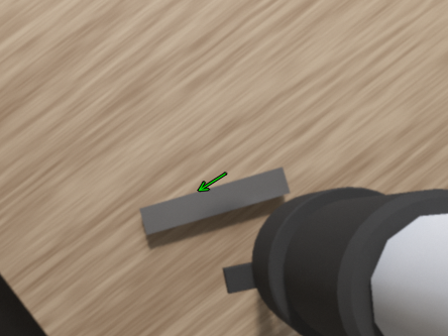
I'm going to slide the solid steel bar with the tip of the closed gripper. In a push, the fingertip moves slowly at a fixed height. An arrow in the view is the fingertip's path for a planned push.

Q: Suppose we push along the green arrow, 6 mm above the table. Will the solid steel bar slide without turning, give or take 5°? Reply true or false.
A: true
